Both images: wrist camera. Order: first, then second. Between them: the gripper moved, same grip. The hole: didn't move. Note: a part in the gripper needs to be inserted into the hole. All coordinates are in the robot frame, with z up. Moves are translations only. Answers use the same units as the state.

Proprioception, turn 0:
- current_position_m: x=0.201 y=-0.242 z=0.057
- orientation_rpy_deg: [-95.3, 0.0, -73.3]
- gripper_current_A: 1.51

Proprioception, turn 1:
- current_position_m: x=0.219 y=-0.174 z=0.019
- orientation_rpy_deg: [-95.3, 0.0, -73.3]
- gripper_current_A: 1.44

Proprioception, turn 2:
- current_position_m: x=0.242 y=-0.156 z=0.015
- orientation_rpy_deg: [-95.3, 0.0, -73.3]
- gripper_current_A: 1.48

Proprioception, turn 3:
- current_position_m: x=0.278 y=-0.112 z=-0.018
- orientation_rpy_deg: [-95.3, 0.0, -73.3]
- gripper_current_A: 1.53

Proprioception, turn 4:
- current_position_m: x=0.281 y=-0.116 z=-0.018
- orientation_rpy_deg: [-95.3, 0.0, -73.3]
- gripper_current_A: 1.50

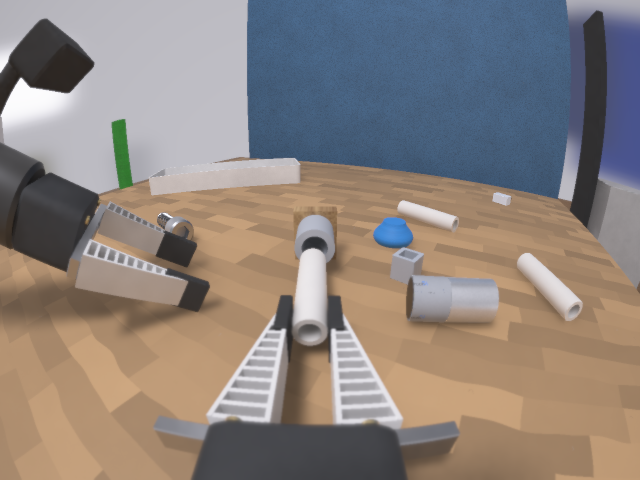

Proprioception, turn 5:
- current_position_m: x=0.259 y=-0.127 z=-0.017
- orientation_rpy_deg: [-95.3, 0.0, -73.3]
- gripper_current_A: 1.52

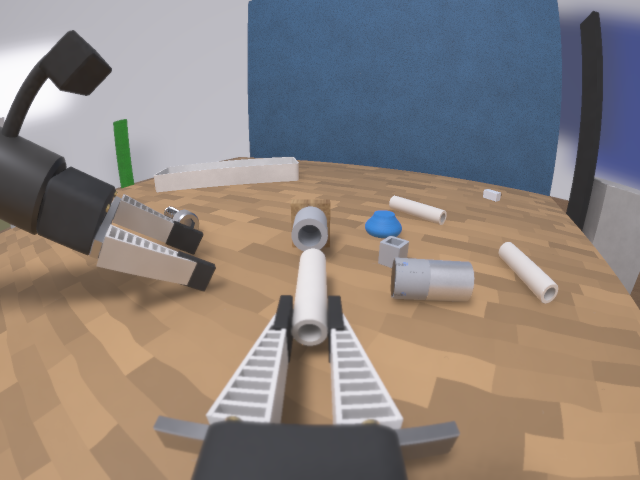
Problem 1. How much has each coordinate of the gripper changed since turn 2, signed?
x=0.017 y=0.029 z=-0.032
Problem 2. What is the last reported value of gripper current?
1.52 A
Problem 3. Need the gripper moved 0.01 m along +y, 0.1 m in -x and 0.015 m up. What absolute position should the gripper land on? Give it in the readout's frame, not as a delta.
x=0.159 y=-0.117 z=-0.002
